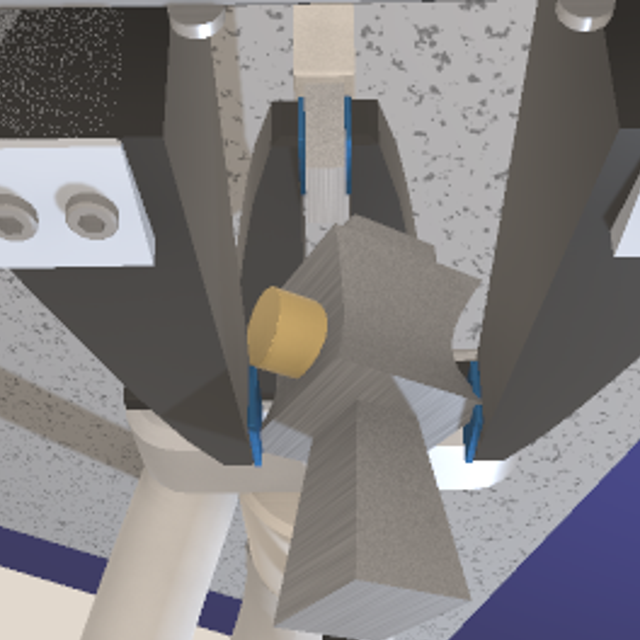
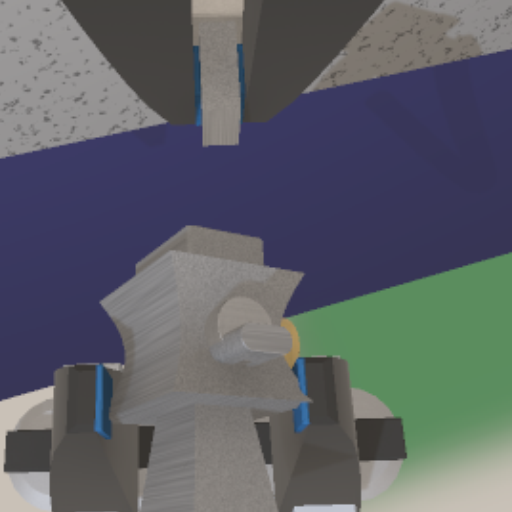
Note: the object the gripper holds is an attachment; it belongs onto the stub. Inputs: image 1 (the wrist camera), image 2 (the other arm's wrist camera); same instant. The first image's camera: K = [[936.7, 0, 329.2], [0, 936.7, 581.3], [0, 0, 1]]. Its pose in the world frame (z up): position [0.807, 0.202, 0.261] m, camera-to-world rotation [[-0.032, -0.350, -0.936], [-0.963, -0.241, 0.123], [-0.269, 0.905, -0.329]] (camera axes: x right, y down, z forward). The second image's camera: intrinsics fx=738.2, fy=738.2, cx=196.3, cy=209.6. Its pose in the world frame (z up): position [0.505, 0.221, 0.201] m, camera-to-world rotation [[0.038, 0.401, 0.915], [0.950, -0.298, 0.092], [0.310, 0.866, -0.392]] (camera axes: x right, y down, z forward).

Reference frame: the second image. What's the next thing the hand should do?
Roll the attachment 30° counterclockwise, as seen from its back end. Move the attachment 7 mm right and 9 mm towards the camera. Then slide it straight on.
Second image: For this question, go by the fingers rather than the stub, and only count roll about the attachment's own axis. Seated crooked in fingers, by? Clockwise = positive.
+30°
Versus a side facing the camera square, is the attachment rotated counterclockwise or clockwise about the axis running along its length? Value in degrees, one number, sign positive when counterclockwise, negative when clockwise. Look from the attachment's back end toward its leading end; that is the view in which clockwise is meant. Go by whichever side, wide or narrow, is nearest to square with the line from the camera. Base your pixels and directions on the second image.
-30
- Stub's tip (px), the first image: (325, 196)
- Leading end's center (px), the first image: (359, 269)
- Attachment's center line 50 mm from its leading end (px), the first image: (365, 505)
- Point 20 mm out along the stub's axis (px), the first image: (326, 273)
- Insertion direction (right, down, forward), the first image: [-0.01, -0.94, 0.35]
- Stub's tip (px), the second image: (221, 128)
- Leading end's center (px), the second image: (196, 252)
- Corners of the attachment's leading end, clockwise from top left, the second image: (133, 265), (187, 223), (264, 238), (203, 276)
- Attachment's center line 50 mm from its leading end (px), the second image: (205, 494)
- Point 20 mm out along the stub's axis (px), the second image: (225, 210)
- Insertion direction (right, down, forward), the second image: [-0.03, -0.92, 0.40]
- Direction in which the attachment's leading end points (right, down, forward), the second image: [-0.03, -0.91, 0.42]
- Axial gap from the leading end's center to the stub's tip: 26 mm
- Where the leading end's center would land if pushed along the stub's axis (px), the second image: (193, 147)
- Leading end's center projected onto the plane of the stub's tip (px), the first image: (356, 164)
